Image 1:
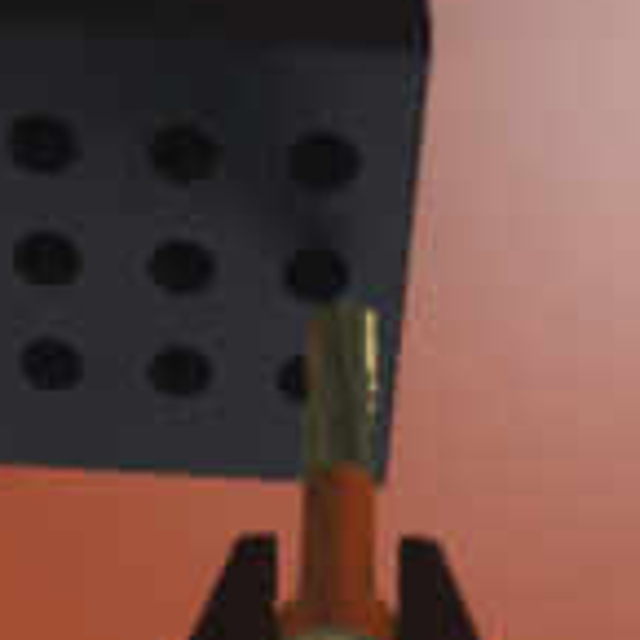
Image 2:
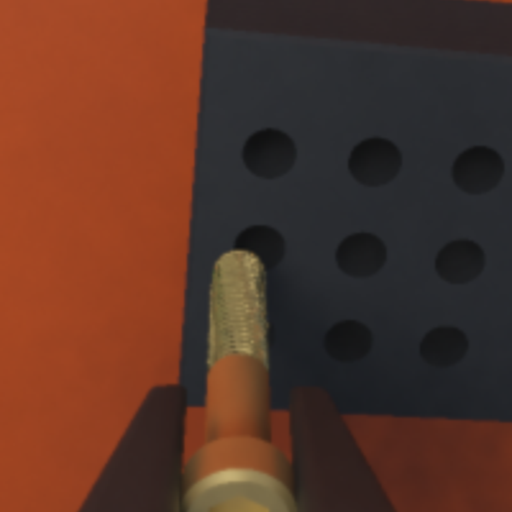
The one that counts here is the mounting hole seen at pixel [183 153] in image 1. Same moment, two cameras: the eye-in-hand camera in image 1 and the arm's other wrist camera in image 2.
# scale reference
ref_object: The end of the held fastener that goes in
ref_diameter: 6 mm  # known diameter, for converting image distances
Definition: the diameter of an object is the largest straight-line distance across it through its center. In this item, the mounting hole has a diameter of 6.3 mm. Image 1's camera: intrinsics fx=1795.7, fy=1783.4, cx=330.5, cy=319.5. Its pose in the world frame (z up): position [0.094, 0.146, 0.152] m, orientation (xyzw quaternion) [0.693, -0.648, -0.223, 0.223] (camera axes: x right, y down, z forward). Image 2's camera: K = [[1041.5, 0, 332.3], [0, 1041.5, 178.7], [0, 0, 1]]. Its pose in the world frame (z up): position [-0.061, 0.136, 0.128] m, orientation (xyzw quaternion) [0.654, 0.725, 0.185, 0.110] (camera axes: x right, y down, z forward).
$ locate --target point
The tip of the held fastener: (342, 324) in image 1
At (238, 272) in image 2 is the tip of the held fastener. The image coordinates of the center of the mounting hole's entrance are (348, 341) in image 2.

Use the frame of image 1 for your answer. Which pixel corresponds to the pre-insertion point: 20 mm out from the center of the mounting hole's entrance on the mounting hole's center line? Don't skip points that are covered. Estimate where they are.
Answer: (161, 285)
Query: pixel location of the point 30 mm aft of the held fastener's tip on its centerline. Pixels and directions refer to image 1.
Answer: (337, 566)
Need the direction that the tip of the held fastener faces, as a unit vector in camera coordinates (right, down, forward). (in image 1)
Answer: [0.02, -0.62, 0.79]
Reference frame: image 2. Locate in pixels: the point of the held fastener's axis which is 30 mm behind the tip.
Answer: (238, 434)
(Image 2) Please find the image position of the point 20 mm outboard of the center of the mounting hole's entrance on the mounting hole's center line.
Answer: (366, 442)
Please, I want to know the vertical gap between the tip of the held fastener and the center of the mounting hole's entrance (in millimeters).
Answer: 6.8 mm
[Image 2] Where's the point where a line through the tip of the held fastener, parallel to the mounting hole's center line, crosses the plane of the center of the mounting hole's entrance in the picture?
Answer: (238, 244)
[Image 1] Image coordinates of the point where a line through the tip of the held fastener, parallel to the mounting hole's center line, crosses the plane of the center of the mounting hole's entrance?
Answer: (343, 280)
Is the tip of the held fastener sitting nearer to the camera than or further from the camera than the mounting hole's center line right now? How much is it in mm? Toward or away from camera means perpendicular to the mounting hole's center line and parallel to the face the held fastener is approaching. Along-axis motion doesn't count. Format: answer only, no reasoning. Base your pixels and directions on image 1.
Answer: further, 12.2 mm
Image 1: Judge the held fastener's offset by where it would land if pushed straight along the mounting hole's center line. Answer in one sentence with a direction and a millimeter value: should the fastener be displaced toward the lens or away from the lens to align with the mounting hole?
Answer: It should be displaced 12.2 mm toward the lens.
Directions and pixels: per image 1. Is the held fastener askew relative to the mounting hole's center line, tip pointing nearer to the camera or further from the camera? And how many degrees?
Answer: nearer, 1°
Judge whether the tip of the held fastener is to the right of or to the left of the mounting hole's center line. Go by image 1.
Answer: right
